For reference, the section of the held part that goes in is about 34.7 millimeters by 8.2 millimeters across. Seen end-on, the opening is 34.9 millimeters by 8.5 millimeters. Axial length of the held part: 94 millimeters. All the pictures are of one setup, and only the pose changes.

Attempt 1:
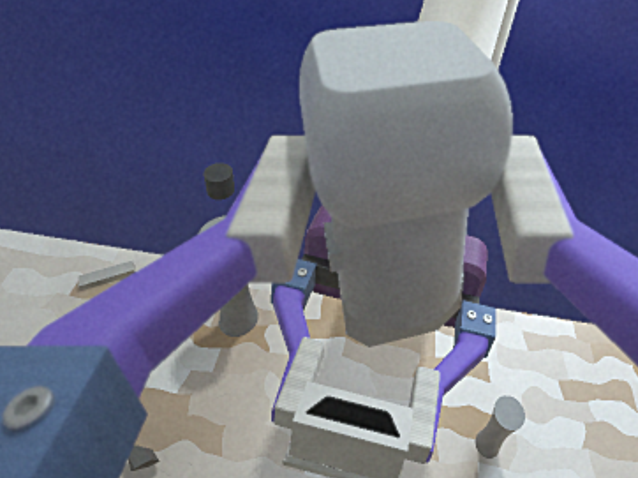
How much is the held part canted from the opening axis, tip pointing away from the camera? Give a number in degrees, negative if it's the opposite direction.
6
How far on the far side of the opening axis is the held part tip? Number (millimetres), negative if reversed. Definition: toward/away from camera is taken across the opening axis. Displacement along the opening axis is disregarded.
-1.0
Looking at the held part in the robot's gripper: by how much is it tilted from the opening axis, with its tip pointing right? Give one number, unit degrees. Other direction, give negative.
10
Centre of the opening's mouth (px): (355, 414)

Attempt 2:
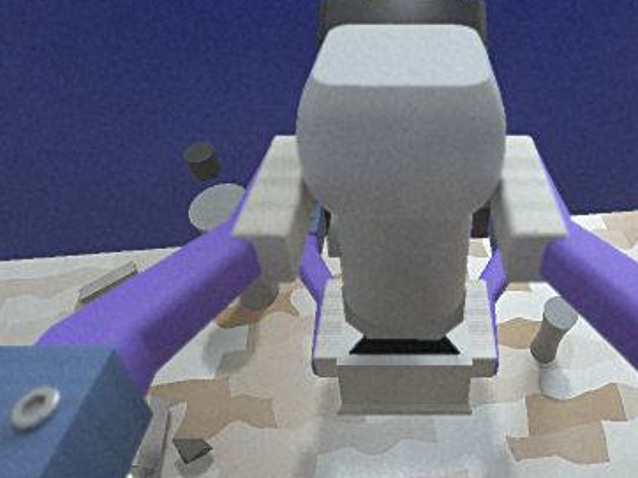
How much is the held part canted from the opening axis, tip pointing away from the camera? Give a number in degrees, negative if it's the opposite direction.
0
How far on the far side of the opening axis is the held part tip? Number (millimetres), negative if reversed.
0.0
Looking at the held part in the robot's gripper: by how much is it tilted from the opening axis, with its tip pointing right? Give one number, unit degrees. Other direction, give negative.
0
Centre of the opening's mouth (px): (404, 342)

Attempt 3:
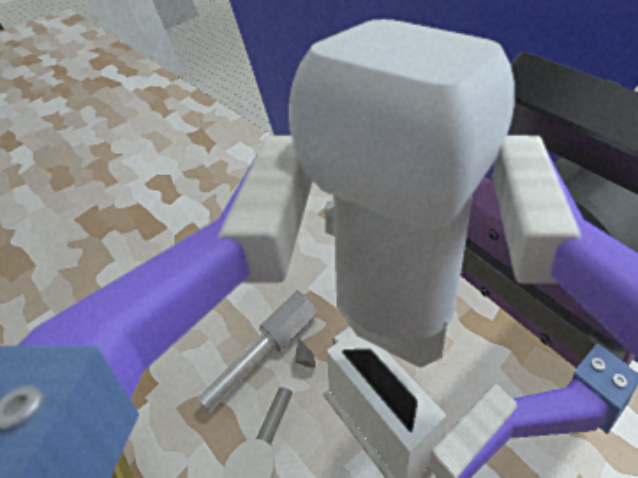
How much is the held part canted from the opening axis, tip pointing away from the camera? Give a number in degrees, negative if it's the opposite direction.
-1
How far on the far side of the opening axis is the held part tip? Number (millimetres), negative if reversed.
0.3
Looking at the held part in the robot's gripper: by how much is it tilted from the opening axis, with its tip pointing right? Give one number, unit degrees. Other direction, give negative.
0
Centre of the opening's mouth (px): (383, 381)

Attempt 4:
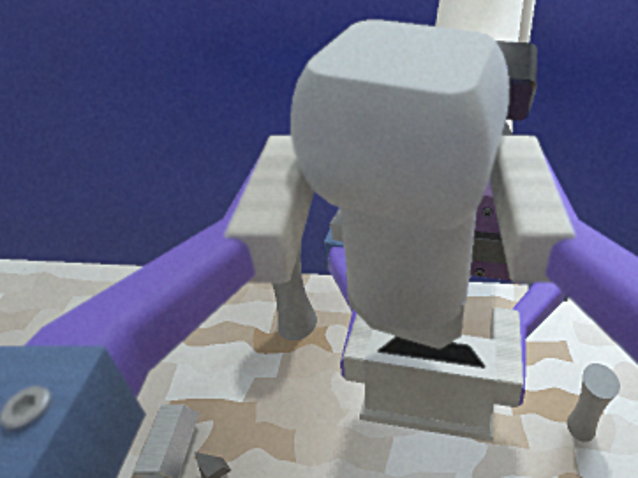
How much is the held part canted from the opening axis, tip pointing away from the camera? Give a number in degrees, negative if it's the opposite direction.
9
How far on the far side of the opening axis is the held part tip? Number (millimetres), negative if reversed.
-3.1
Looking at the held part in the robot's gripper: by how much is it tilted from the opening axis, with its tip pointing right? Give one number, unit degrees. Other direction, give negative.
1
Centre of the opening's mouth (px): (432, 349)

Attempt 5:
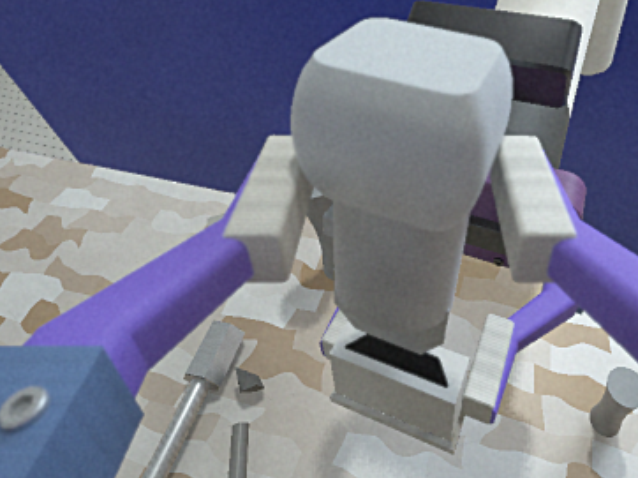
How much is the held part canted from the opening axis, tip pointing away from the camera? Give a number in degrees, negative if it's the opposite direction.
-1
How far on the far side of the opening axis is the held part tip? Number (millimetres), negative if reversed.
2.4
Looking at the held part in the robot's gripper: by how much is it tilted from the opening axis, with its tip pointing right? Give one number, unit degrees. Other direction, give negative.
-4
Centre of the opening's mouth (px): (399, 355)

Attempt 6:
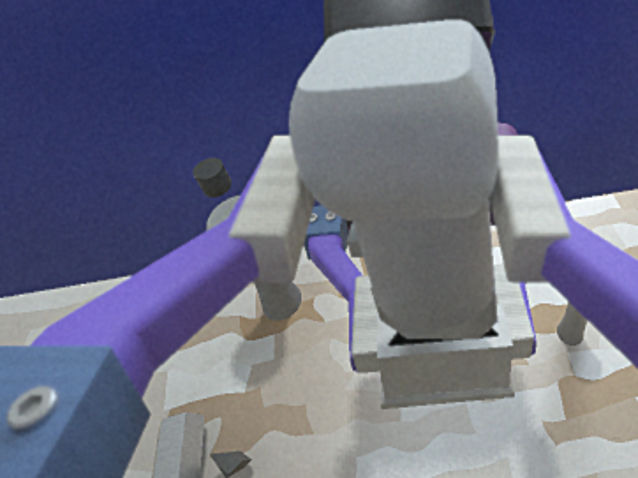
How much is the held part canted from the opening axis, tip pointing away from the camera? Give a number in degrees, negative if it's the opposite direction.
0
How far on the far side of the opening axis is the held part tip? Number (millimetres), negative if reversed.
-3.0
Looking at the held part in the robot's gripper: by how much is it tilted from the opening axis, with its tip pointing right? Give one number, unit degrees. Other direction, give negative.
4
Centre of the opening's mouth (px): (442, 329)

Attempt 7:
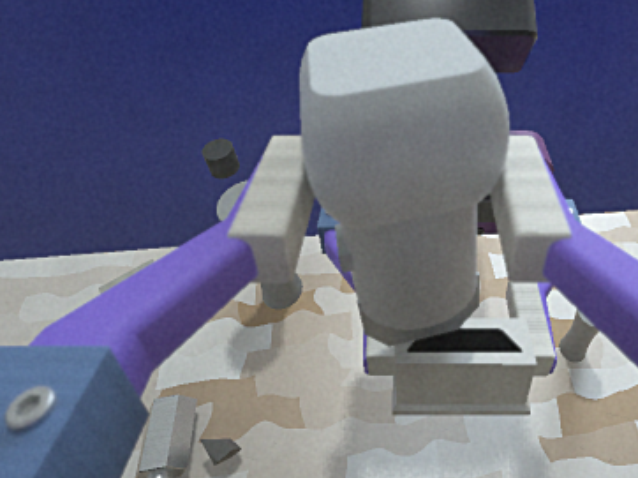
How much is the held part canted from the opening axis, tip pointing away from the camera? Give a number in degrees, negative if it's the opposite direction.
1
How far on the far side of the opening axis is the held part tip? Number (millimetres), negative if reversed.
1.2
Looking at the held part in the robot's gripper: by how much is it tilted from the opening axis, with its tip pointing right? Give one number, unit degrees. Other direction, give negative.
5
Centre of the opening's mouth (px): (463, 340)
